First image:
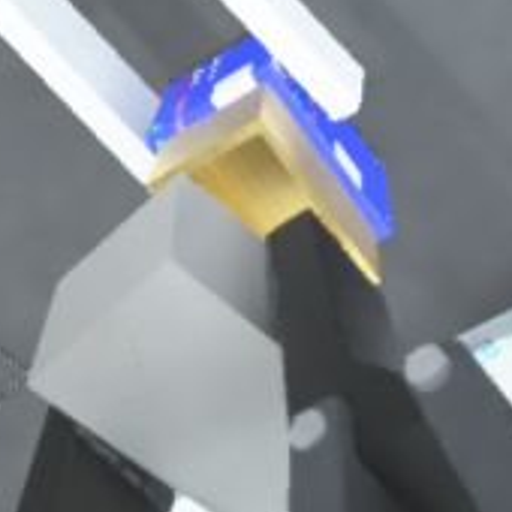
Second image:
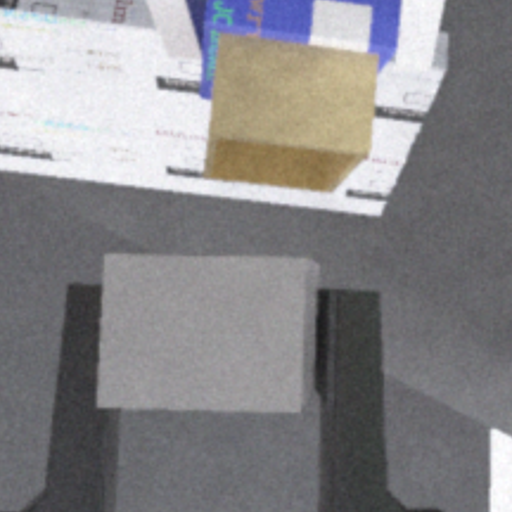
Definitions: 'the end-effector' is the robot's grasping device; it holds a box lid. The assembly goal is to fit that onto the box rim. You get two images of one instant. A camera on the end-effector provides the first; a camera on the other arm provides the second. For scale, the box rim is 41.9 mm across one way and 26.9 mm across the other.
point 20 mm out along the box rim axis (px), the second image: (266, 275)

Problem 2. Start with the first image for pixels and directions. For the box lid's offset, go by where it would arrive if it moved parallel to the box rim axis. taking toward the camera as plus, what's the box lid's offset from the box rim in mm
-4.0 mm

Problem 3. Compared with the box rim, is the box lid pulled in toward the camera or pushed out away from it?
Pushed out

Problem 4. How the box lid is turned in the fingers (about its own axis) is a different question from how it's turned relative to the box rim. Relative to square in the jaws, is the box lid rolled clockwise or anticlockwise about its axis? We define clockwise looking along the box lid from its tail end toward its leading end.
anticlockwise
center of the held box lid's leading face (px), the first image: (216, 304)

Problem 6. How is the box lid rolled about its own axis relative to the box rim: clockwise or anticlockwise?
anticlockwise
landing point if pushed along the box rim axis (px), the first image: (227, 244)
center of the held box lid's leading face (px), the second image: (226, 258)
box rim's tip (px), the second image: (277, 167)
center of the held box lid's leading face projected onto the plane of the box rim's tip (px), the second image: (237, 161)
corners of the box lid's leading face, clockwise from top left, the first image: (58, 281), (180, 169), (369, 327), (246, 422)
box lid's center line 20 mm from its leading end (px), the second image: (222, 371)
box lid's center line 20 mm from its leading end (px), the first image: (212, 392)

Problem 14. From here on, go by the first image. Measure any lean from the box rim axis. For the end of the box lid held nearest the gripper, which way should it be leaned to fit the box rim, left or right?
left

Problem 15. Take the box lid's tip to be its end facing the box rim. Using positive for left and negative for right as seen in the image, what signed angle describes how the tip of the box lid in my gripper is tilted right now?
5.9°
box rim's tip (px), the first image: (263, 233)

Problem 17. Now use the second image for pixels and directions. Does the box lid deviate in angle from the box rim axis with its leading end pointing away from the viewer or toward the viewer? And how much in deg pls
toward, 4.2 deg

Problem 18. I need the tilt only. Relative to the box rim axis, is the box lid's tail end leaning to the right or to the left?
right

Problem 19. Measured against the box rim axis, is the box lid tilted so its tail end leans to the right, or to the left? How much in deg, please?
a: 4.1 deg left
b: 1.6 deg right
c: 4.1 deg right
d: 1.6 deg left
c
